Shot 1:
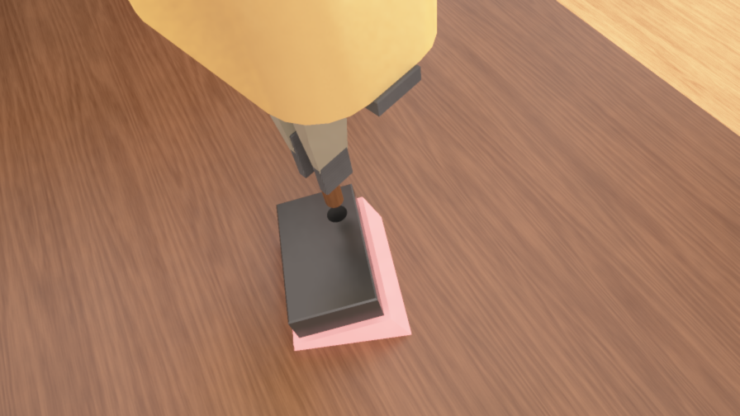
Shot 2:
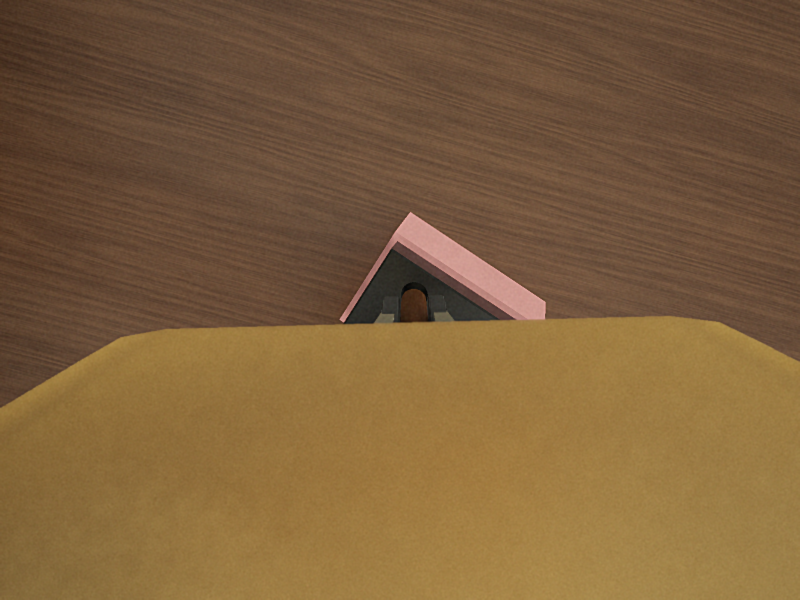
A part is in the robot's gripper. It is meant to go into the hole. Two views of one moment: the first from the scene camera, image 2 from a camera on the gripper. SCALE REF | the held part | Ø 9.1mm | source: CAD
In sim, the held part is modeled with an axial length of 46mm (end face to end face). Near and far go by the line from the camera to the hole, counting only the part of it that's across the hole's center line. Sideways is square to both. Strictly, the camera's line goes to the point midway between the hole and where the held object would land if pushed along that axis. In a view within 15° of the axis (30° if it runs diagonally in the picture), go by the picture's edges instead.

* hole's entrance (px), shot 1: [337, 213]
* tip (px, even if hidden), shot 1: [334, 200]
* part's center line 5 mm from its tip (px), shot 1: [332, 195]
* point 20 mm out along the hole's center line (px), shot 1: [326, 189]
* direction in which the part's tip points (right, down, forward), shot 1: [0.11, 0.52, 0.85]
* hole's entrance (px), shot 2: [414, 295]
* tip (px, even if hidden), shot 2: [413, 300]
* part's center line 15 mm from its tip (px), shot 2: [413, 312]
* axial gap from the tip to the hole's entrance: 10.7 mm
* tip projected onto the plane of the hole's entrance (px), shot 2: [416, 292]
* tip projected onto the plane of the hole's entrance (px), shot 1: [339, 213]

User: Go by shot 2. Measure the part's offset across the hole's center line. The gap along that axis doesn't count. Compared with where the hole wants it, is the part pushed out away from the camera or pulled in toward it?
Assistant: Pulled in

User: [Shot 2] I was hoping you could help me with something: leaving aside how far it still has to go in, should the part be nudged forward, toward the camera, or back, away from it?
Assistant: back

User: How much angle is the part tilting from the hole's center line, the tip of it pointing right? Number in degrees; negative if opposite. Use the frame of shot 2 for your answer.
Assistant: -6

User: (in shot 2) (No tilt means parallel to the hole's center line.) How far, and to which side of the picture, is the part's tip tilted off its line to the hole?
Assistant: 6° to the left

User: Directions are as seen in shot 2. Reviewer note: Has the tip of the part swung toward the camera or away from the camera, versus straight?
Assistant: The tip has swung 3° away from the camera.
